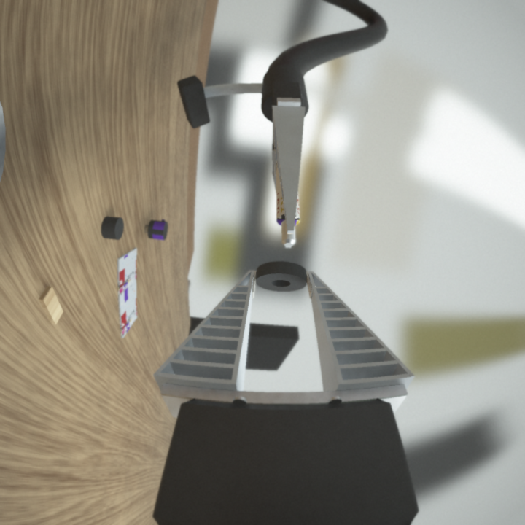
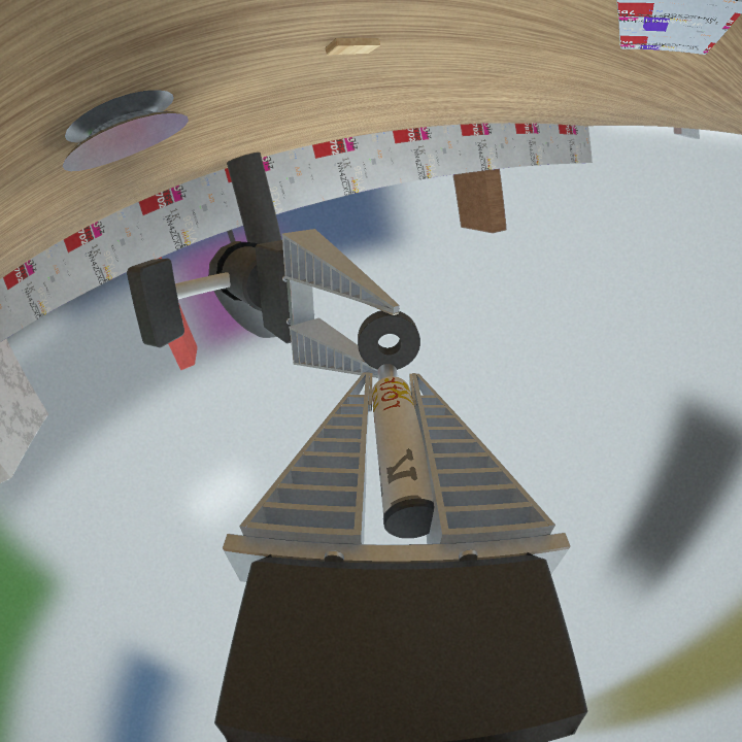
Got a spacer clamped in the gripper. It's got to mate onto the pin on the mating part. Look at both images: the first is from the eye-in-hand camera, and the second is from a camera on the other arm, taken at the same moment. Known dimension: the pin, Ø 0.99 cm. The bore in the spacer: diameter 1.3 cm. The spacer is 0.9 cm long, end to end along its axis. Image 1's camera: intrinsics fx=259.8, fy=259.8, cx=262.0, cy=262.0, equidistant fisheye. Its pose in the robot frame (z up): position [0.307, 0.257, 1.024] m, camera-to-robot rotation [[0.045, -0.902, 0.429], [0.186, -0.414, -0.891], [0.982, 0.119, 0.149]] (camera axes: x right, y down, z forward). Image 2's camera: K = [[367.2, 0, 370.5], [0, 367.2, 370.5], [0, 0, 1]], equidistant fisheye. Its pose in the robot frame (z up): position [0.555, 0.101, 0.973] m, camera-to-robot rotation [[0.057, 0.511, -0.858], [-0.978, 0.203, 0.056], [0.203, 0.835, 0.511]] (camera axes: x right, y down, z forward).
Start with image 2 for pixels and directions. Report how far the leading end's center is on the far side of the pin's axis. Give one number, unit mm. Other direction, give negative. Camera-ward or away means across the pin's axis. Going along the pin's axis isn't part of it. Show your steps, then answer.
Image 2: leading end at (389, 344), pin at (386, 370)
Image 1: leading end at (281, 271), pin at (288, 244)
Let g be the gap along the axis, d the offset away from image 2's camera, and s the offset to the right in image 2
s ≈ 4.0 mm
In image 2 it looks 13.5 mm out along the axis: 0.51 g - 0.86 d + 0.02 s = 13.5
In image 1 it looks 18.3 mm out along the axis: 0.87 g + 0.13 d + 0.47 s = 18.3
Solving: g = 19.5 mm, d = -4.1 mm
Answer: -4.1
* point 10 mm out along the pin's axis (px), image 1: (288, 257)
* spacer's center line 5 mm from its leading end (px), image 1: (281, 278)
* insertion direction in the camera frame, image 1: [0.03, -0.90, 0.42]
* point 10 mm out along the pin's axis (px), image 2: (385, 361)
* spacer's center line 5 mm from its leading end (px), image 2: (388, 340)
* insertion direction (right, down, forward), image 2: [0.05, 0.50, -0.87]
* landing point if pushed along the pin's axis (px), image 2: (393, 361)
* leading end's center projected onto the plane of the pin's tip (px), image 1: (281, 246)

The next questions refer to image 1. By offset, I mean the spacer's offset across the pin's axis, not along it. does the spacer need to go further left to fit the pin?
no

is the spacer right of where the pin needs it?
no
